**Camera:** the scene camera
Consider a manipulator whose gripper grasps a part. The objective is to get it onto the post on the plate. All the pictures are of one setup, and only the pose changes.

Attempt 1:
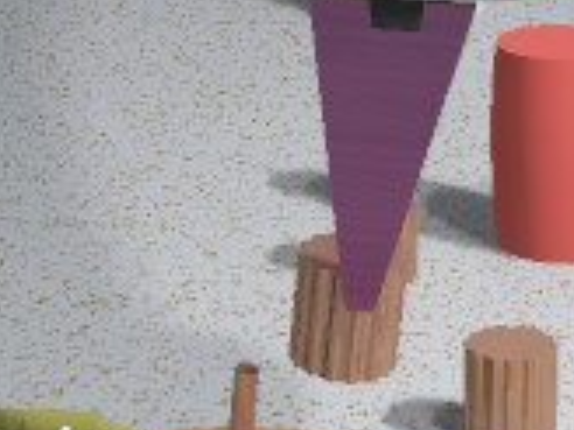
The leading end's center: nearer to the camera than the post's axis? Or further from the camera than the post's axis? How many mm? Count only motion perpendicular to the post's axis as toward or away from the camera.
nearer, 0.5 mm
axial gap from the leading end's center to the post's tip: 3.3 mm

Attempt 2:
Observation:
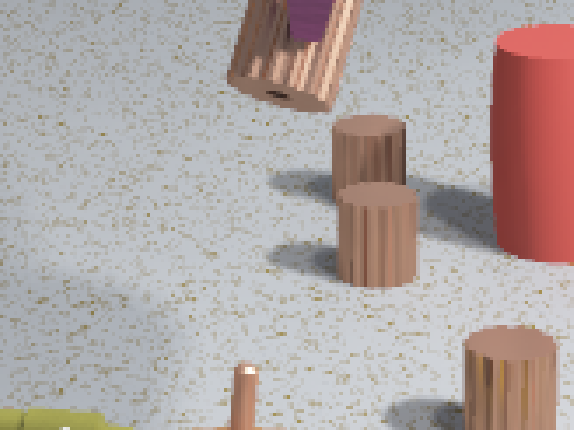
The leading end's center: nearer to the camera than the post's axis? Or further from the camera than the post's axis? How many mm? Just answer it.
further, 0.2 mm
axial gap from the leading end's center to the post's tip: 57.3 mm

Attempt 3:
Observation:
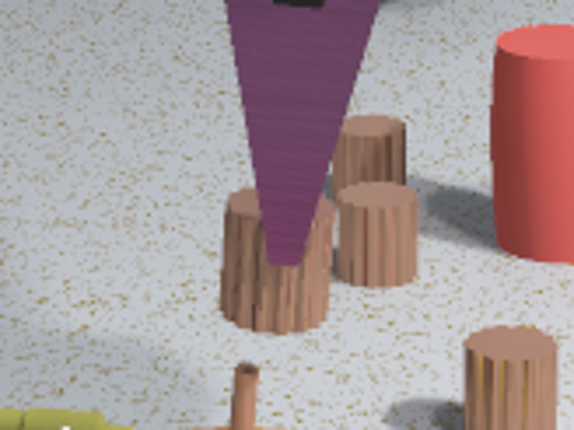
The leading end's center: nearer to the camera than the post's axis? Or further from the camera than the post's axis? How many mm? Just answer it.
nearer, 2.8 mm
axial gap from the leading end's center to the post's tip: 13.0 mm

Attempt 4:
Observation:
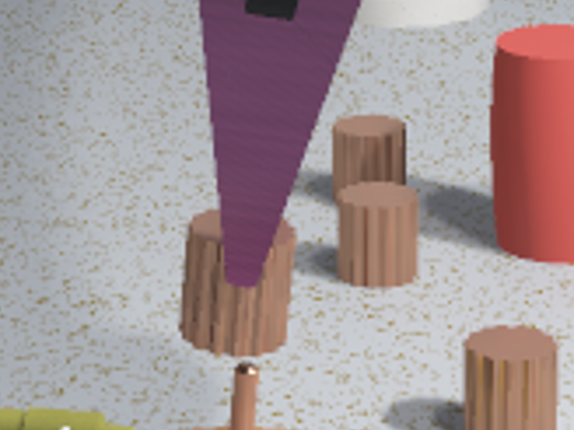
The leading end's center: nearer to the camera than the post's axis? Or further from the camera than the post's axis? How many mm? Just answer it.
further, 0.2 mm
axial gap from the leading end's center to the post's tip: 6.1 mm

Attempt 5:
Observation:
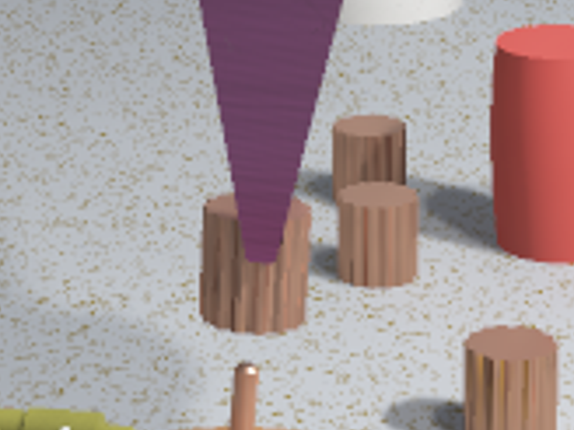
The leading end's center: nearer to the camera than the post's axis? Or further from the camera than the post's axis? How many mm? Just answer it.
further, 3.6 mm
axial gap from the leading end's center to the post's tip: 8.9 mm

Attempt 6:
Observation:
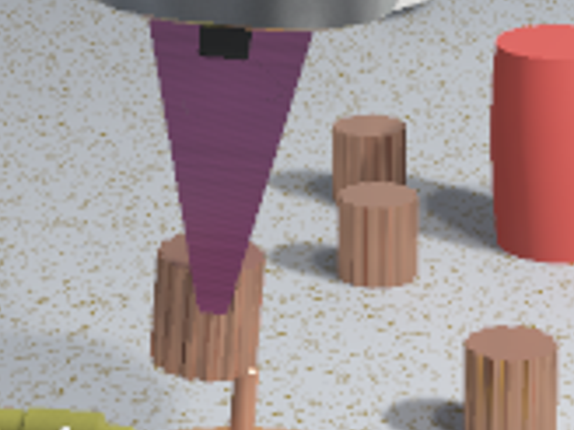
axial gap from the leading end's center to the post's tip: 0.4 mm
